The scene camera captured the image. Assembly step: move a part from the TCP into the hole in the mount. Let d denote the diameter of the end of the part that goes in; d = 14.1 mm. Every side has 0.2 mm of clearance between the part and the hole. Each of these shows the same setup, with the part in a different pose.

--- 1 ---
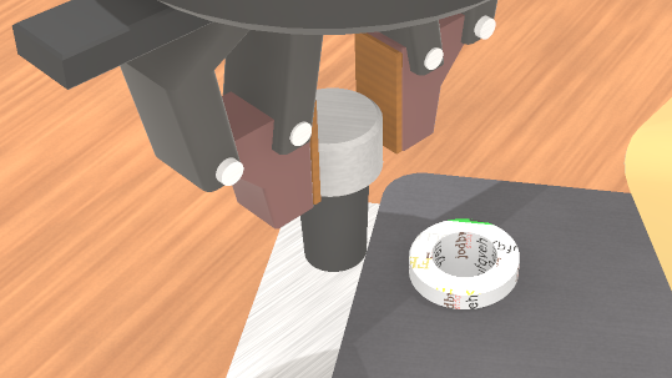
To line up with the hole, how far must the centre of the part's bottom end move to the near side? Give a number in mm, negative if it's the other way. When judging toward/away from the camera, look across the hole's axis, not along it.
-11
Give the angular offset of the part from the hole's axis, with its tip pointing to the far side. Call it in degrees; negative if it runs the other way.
0
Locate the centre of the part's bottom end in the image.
[335, 250]
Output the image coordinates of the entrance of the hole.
[464, 254]
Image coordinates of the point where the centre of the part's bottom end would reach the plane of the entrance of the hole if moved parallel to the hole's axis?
[337, 290]
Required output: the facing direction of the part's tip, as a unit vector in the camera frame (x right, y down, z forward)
[-0.08, 0.81, 0.57]

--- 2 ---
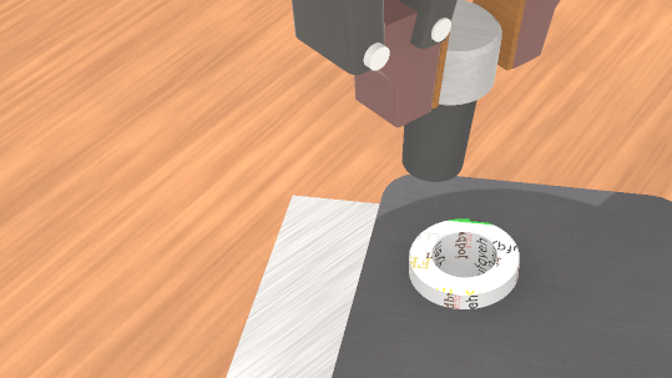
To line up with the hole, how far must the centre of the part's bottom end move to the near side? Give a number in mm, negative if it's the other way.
-2
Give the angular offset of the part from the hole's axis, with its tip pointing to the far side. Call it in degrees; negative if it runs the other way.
2
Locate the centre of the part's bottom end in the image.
[432, 161]
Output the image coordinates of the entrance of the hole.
[464, 254]
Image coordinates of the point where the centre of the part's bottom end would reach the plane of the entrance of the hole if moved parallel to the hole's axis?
[430, 259]
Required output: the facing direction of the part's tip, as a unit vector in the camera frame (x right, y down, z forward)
[-0.17, 0.79, 0.59]

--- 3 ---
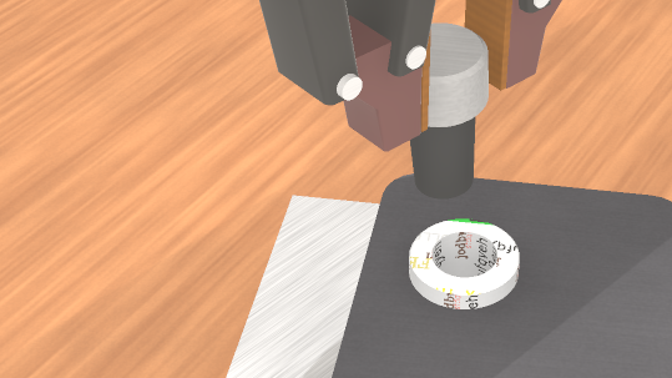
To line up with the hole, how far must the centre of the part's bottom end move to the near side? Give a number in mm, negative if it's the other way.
4
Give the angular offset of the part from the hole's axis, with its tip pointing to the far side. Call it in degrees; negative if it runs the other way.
3
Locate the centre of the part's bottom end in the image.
[444, 178]
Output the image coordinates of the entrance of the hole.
[464, 254]
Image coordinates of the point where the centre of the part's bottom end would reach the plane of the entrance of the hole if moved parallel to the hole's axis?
[442, 240]
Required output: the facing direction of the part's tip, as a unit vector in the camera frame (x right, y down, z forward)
[-0.03, 0.78, 0.62]

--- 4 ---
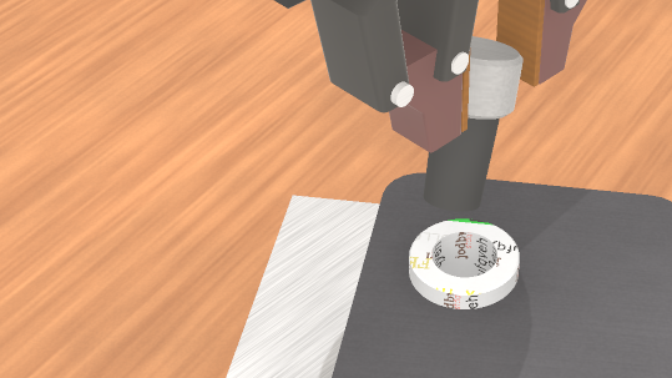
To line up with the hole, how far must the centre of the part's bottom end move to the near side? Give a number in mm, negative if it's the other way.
5
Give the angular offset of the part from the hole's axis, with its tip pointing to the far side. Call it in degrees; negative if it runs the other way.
-19
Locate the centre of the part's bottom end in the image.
[451, 199]
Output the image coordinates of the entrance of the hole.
[464, 254]
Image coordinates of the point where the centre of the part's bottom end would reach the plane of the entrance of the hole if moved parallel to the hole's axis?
[450, 237]
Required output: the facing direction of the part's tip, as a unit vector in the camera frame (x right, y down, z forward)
[-0.18, 0.95, 0.27]

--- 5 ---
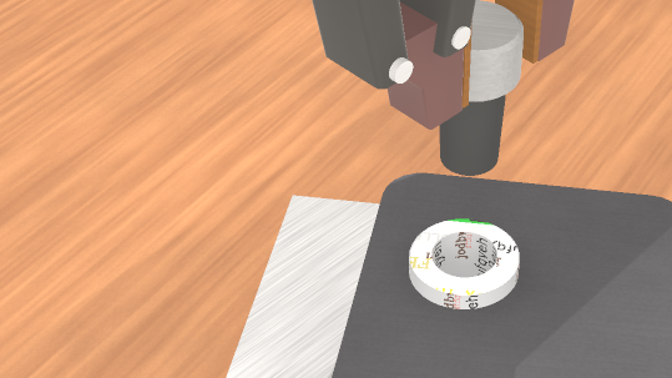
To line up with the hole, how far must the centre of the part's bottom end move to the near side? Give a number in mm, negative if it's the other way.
9
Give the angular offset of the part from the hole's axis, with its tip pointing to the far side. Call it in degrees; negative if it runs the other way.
2
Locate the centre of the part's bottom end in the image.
[469, 156]
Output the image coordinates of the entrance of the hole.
[464, 254]
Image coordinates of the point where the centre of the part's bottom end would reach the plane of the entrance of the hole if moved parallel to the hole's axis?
[466, 226]
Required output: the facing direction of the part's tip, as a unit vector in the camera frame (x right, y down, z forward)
[-0.08, 0.80, 0.60]

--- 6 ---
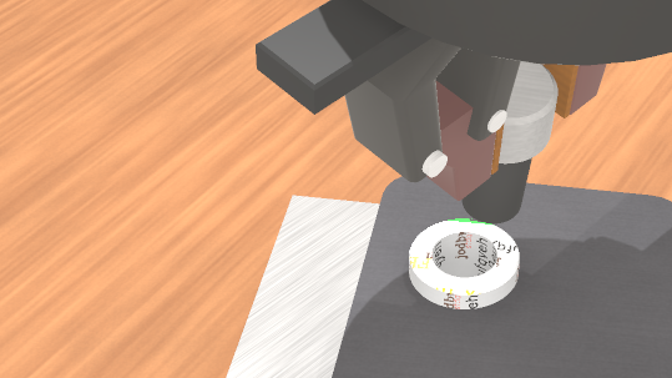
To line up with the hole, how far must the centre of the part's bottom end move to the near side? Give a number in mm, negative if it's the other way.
-3
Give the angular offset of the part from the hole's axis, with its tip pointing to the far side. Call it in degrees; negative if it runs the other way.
10
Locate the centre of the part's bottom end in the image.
[491, 200]
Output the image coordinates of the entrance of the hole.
[464, 254]
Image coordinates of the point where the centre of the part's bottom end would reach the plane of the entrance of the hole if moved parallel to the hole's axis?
[488, 265]
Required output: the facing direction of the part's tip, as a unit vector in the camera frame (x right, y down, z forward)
[-0.13, 0.70, 0.70]

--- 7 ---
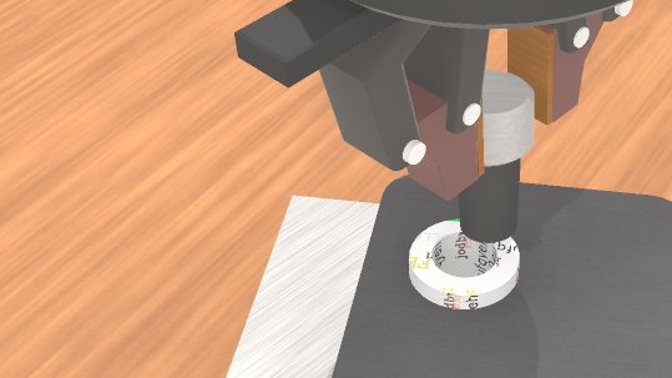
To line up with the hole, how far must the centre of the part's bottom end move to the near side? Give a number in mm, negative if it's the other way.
6
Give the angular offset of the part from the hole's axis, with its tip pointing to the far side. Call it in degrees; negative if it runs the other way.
-4
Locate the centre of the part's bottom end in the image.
[488, 225]
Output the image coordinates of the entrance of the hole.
[464, 254]
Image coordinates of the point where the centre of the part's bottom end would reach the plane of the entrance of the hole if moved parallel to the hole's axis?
[488, 237]
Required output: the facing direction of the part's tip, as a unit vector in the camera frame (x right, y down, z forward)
[-0.02, 0.86, 0.51]

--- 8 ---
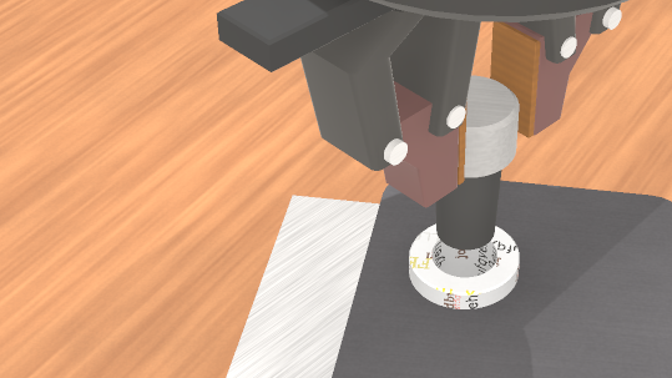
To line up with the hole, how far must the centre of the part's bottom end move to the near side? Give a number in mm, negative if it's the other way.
0
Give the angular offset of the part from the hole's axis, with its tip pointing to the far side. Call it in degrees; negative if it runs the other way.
0
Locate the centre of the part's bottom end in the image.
[465, 230]
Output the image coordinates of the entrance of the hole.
[464, 254]
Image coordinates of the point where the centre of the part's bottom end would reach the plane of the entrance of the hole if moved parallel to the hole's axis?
[464, 254]
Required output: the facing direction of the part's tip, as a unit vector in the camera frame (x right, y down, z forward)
[-0.08, 0.81, 0.57]
